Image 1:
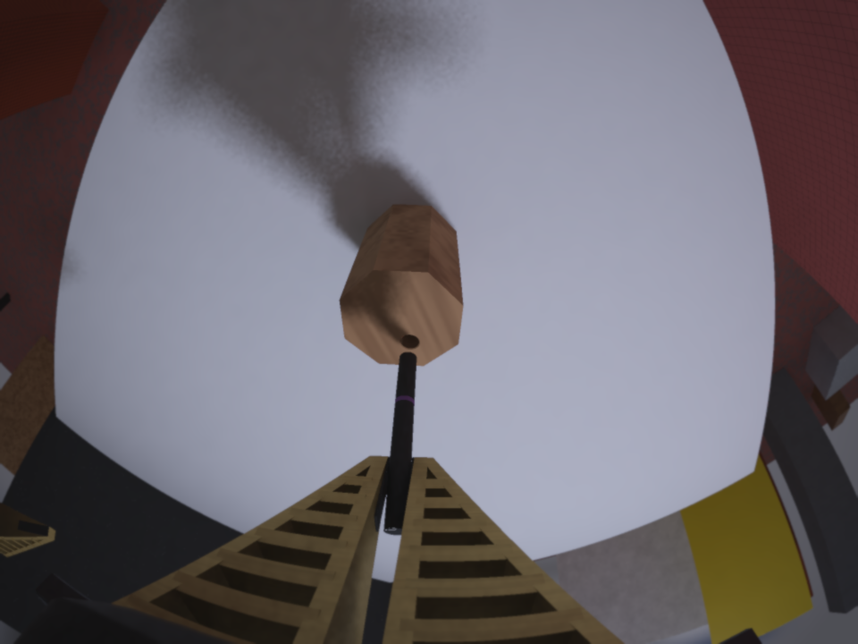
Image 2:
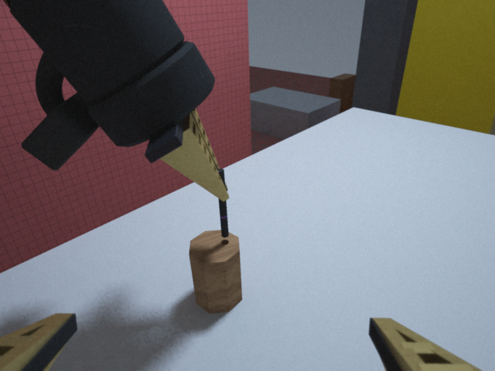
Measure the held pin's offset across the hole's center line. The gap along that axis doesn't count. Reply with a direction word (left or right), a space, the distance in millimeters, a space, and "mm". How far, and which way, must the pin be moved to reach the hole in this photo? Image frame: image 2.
left 0.7 mm
